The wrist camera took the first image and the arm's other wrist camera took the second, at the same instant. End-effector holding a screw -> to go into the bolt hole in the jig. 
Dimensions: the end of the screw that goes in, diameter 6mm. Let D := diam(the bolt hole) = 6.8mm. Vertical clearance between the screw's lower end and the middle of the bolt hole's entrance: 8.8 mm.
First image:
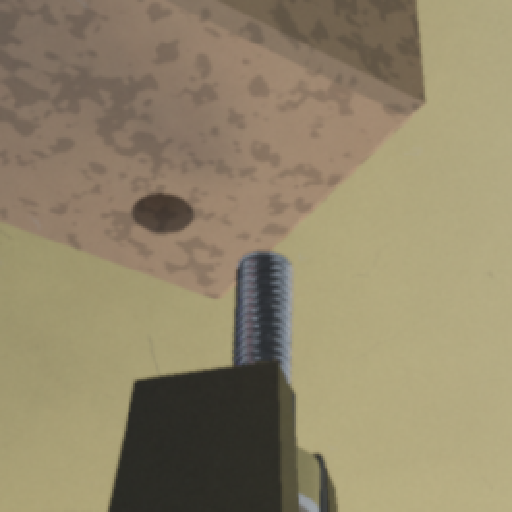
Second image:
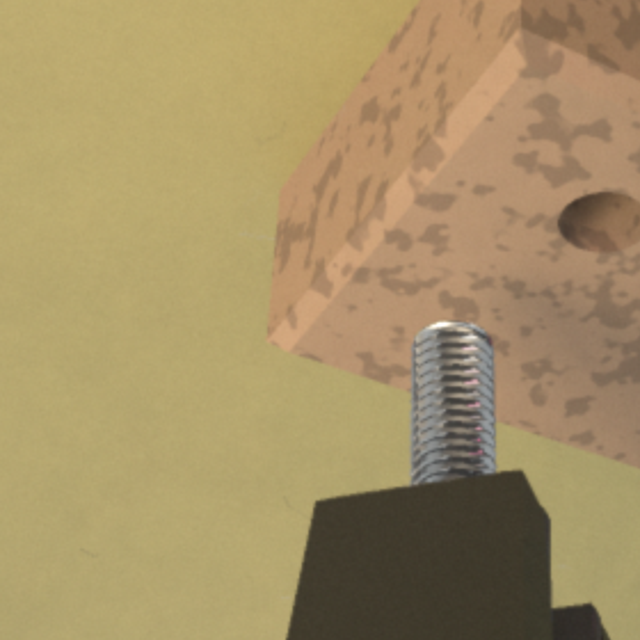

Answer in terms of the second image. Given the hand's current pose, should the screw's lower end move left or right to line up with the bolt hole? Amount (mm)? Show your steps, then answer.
Tip at (452, 343), bolt hole at (604, 223)
Gap along the axis ≈ 8.8 mm
Pushed straight in, it lands at (455, 246)
Its miss has a component of 149.2 px left
Scale that way ≈ 13.62 px/mm
Offset = 149.2 / 13.62 = 11.0 mm
Answer: Right, 11.0 mm
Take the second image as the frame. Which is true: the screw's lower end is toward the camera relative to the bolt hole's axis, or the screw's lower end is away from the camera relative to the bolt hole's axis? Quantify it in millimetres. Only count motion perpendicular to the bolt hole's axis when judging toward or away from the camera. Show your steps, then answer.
The second image: tip at (452, 343), bolt hole at (604, 223)
The first image: tip at (264, 266), bolt hole at (163, 213)
Let g be the gap along the axis, d the offset away from the second image's camera, and s the offset to the right in the second image
s ≈ -11.0 mm
In the second image it looks 8.1 mm out along the axis: 0.76 g + 0.64 d + 0.03 s = 8.1
In the first image it looks 4.6 mm out along the axis: 0.78 g - 0.63 d + 0.05 s = 4.6
Solving: g = 8.8 mm, d = 2.7 mm
Answer: Away, 2.7 mm
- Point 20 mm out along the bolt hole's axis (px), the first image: (154, 370)
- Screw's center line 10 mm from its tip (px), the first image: (262, 347)
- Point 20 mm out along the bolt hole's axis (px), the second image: (611, 452)
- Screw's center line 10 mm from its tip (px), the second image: (453, 460)
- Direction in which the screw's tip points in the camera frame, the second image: [-0.04, -0.84, 0.54]
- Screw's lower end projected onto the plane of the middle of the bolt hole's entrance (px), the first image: (264, 199)
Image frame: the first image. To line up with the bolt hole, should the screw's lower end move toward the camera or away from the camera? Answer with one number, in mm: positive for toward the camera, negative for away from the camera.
-3.1
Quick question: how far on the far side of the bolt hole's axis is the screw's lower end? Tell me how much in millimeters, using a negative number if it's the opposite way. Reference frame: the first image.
-3.1
